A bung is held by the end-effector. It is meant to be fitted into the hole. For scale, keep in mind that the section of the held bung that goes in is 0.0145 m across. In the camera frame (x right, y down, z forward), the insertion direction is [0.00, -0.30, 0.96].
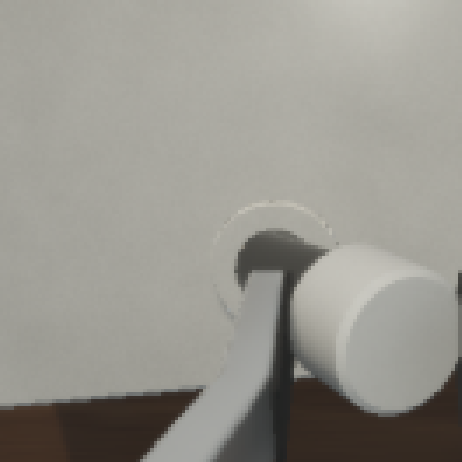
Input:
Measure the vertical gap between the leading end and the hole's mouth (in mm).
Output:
25.9 mm
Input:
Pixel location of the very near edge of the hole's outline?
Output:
(287, 230)
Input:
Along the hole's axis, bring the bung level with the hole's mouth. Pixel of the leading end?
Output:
(279, 226)
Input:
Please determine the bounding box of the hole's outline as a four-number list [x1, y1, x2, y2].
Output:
[236, 228, 315, 305]
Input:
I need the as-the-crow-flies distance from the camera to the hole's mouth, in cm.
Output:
20.6 cm
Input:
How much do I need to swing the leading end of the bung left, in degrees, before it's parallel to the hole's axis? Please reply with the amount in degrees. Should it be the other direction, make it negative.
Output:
-30
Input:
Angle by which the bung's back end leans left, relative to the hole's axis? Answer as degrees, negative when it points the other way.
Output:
-30
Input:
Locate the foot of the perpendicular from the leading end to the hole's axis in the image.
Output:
(262, 312)
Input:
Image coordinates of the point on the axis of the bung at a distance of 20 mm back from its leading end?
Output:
(326, 299)
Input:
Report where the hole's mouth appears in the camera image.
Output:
(275, 267)
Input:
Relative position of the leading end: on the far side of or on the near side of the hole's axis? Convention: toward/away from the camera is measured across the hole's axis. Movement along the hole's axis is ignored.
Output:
near side
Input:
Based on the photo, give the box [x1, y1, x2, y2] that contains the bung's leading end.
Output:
[235, 233, 296, 298]
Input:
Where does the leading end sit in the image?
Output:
(266, 266)
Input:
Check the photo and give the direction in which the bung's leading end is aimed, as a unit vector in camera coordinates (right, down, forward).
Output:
[-0.52, -0.26, 0.81]
